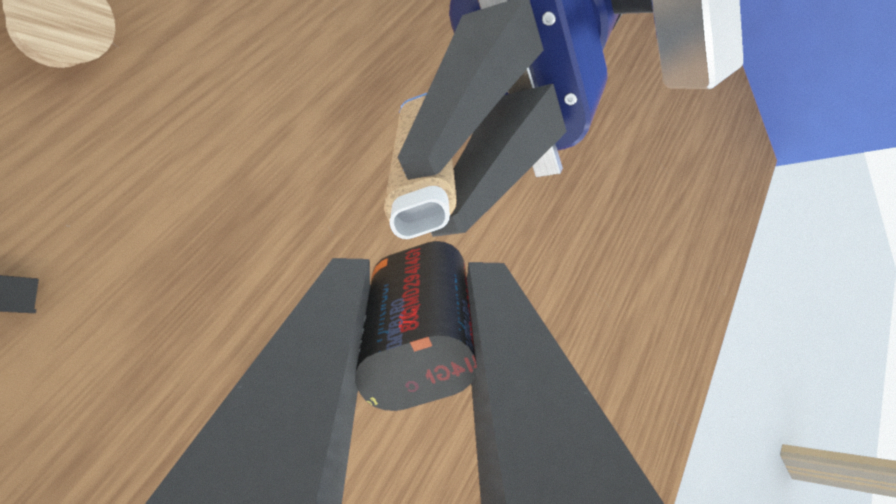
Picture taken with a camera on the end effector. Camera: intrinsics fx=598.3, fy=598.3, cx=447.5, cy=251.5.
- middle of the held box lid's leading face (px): [418, 272]
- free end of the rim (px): [419, 219]
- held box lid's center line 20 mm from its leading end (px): [417, 327]
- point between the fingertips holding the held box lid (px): [418, 281]
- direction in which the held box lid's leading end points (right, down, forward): [-0.03, -0.47, 0.88]
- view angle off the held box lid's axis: 29.7°
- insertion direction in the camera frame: [-0.03, -0.47, 0.88]
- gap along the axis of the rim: 40 mm
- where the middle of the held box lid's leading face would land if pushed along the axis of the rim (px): [421, 198]
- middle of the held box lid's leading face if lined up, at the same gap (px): [416, 297]

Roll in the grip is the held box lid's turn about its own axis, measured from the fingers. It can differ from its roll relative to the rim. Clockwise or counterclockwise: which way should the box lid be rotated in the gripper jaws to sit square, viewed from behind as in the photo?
Clockwise

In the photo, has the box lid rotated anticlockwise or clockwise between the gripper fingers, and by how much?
It has rotated 22.4° anticlockwise between the fingers.

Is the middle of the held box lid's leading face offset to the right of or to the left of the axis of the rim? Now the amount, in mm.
0 mm

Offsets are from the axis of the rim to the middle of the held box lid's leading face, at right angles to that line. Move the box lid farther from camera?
Yes

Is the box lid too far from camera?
No

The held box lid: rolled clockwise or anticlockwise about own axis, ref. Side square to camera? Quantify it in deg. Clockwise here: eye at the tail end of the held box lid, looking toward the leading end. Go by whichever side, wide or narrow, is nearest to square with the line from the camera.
22.4° anticlockwise
